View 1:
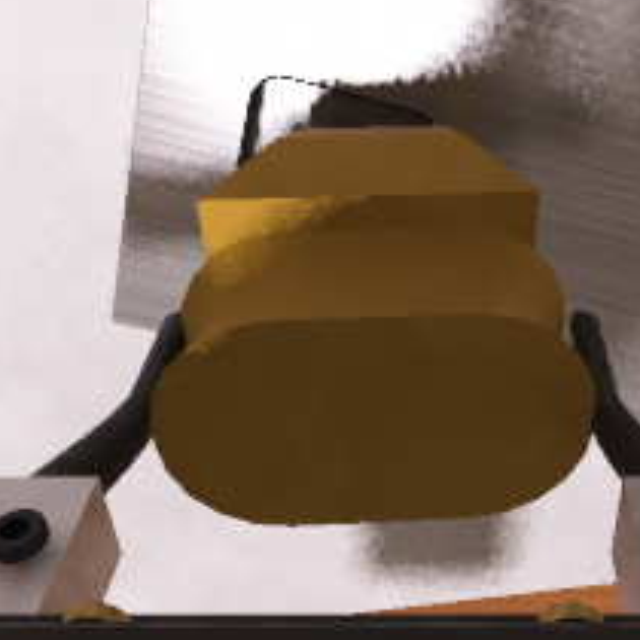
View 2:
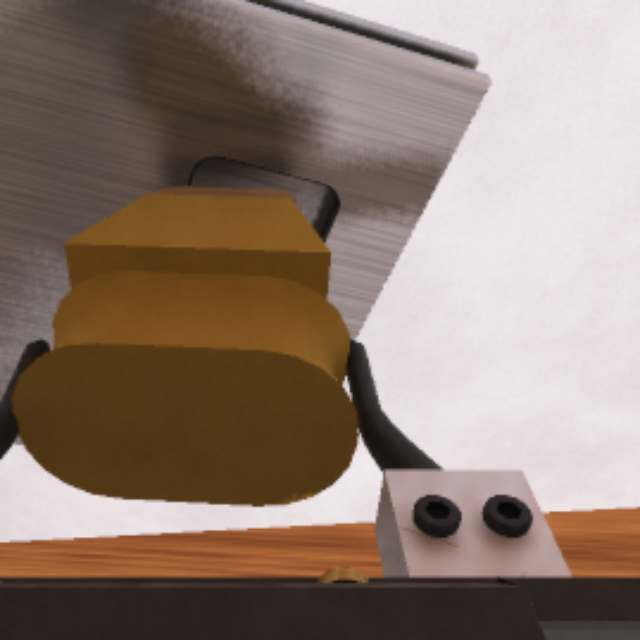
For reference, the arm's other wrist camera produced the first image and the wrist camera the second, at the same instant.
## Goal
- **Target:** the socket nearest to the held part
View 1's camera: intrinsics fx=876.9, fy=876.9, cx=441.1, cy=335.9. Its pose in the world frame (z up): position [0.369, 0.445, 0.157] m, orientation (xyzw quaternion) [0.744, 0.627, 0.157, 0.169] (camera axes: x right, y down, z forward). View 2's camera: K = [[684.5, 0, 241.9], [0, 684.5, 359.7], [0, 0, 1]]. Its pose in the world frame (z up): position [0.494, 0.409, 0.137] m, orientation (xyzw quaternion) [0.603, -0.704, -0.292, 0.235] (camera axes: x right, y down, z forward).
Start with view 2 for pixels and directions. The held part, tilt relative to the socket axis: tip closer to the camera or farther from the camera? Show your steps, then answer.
If it were straight, the held part would be seen about 34° from end-on
It's seen about 26° from end-on
Its tail end leans 34 - 26 = 8° closer to the camera, so its tip points farther from the camera
Answer: Farther
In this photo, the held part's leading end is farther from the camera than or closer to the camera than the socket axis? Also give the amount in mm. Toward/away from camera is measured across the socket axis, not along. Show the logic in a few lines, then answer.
View 2: tip at (224, 233), socket at (257, 218)
View 1: tip at (374, 184), socket at (336, 162)
Let g be the gap along the axis, d the offset away from view 2's camera, and s the offset to the right in view 2
s ≈ -7.2 mm
In view 2 it looks 3.2 mm out along the axis: 0.54 g + 0.84 d + 0.04 s = 3.2
In view 1 it looks 1.5 mm out along the axis: 0.28 g - 0.91 d + 0.3 s = 1.5
Solving: g = 8.6 mm, d = -1.4 mm
Answer: 1.4 mm closer
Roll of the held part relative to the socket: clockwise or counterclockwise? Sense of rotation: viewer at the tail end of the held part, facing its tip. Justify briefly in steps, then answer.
Across its tip, its midline runs from (159, 231) to (291, 235)
Matched to the socket, that would run from (160, 214) to (288, 251)
So it's rolled about 16° counterclockwise
Answer: Counterclockwise
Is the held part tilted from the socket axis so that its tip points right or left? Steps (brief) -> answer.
Tip at (224, 233)
50 mm back along its center line: (196, 369)
If it were straight, that would be at (212, 401)
The difference has a component of 16.3 px left
At about 6.09 px/mm, that's 16.3 / 6.09 = 2.7 mm
Its tail end leans asin(2.7 / 50) = 3° that way, so its tip points right
Answer: Right
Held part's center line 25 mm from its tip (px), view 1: (375, 255)
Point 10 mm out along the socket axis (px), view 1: (331, 178)
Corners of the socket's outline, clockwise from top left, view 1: (257, 72), (441, 121), (408, 245), (235, 202)
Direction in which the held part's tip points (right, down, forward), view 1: [-0.07, -0.56, 0.82]
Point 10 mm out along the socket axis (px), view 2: (257, 243)
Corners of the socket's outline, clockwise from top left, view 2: (199, 154), (343, 191), (307, 275), (176, 244)
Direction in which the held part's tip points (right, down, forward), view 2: [0.07, -0.59, 0.81]
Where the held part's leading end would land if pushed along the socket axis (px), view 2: (226, 212)
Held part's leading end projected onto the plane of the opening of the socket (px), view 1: (376, 171)
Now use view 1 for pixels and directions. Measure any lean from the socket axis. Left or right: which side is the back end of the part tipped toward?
Right
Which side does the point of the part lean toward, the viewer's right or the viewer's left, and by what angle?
The viewer's left, 5°
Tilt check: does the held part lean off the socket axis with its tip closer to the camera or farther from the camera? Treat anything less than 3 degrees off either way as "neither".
Closer
